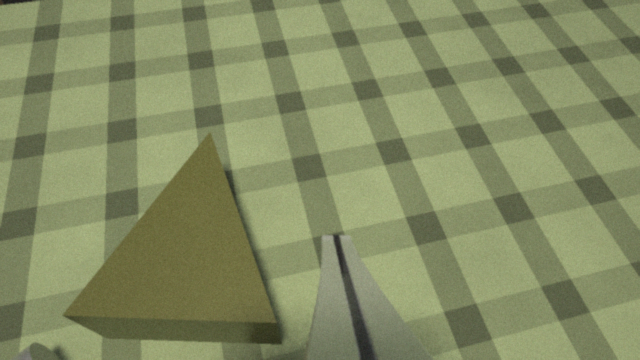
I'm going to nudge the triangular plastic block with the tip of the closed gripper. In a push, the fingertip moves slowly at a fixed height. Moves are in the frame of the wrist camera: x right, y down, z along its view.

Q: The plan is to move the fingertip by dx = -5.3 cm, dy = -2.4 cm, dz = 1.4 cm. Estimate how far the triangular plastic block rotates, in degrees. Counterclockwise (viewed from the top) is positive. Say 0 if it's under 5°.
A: 19
